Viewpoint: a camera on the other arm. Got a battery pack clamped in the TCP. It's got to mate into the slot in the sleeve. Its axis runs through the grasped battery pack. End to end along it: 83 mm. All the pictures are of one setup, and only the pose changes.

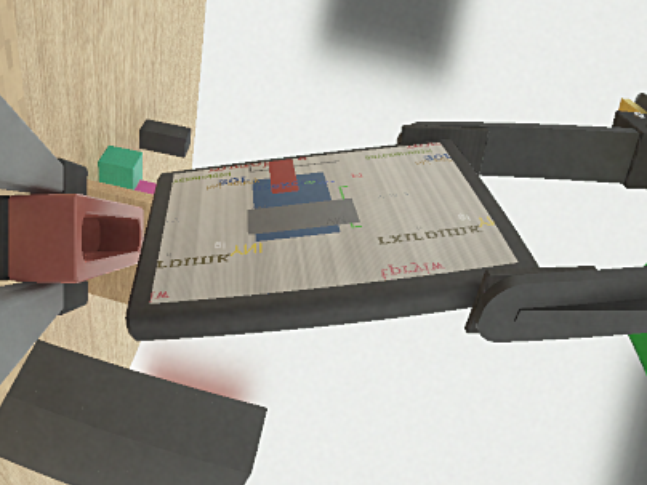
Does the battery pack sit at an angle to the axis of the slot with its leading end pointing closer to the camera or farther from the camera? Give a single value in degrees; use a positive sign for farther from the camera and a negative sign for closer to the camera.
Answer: 4.0

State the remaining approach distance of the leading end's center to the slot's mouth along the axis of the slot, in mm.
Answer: 8.0 mm

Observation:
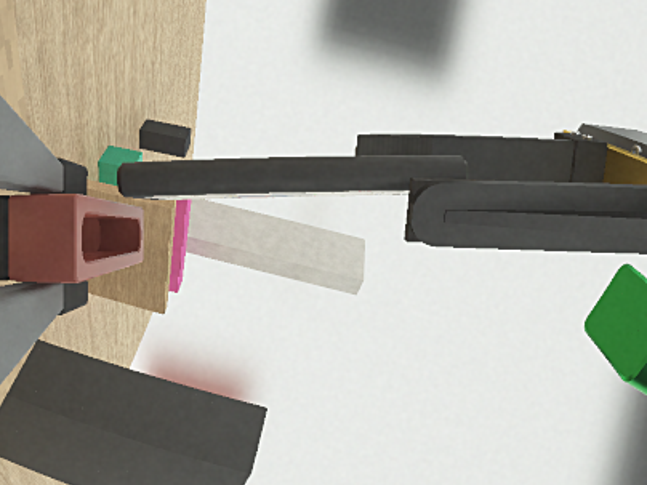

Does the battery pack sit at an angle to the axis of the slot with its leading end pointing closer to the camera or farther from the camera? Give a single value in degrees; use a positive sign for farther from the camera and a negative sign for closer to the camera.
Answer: -0.3

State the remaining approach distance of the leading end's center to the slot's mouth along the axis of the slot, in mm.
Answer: 1.7 mm

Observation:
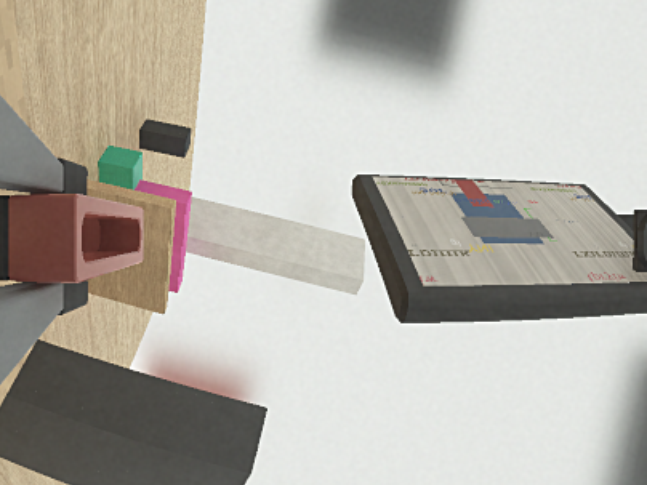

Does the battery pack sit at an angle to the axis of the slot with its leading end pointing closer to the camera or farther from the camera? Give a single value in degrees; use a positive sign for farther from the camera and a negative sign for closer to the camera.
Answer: -0.4

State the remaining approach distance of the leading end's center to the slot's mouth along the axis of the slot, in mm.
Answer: 62.4 mm

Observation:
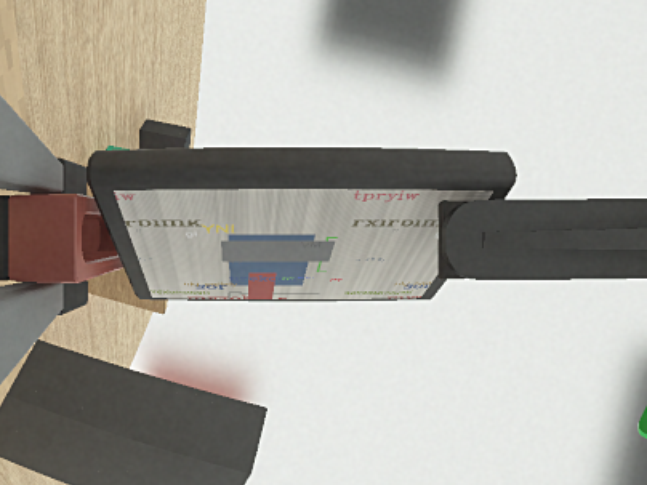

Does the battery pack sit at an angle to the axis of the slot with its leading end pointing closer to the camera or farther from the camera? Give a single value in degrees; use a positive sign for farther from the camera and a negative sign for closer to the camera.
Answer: 0.0

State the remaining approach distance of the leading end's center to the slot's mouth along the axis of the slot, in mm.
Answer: 1.6 mm

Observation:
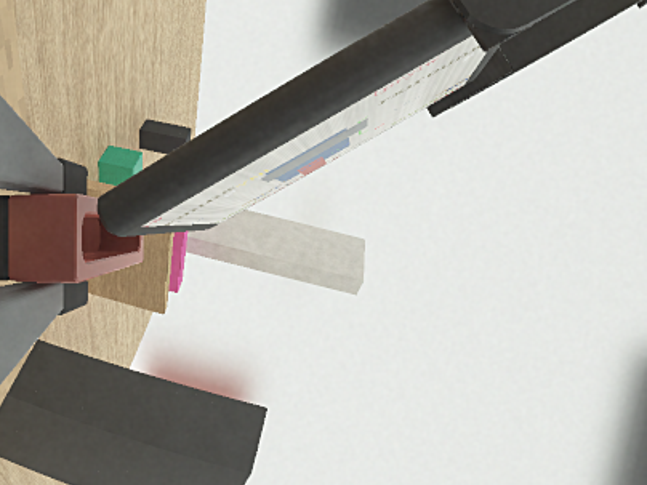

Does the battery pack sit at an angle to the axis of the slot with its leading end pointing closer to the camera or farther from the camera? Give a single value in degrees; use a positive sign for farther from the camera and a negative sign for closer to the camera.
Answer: 14.0

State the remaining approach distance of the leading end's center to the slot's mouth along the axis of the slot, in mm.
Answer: 12.5 mm

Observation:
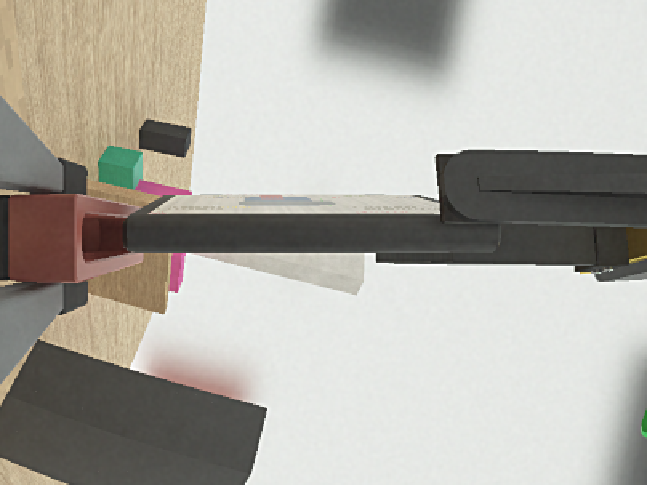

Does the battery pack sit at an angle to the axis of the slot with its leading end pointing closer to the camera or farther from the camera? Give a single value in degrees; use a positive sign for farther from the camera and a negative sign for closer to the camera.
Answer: 0.0

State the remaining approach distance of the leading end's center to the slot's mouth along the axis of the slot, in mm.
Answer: 5.3 mm

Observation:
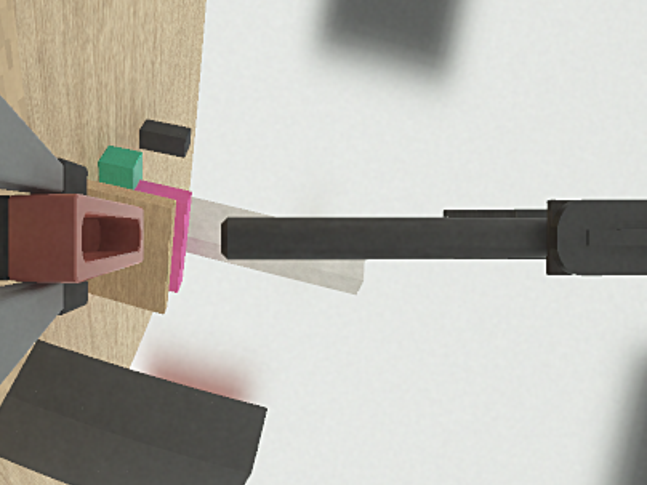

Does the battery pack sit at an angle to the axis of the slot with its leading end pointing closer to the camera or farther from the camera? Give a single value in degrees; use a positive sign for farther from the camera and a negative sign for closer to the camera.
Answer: 0.0

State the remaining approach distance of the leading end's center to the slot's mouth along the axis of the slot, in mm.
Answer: 26.3 mm

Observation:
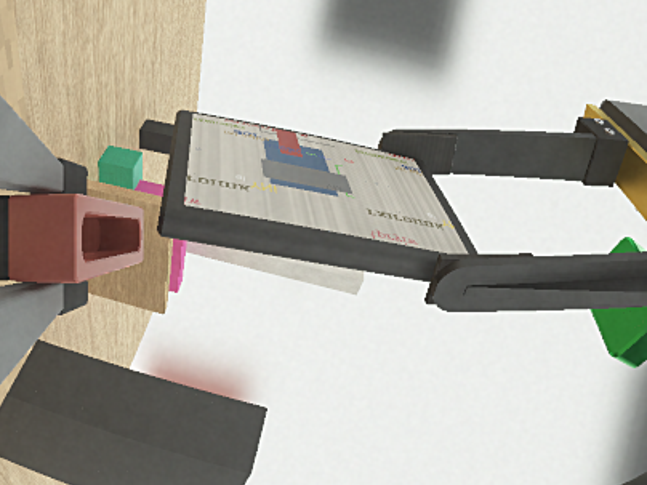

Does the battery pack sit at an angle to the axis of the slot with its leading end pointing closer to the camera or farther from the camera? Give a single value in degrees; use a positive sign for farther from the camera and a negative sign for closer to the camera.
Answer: -8.5

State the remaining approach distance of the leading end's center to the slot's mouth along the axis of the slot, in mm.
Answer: 11.2 mm
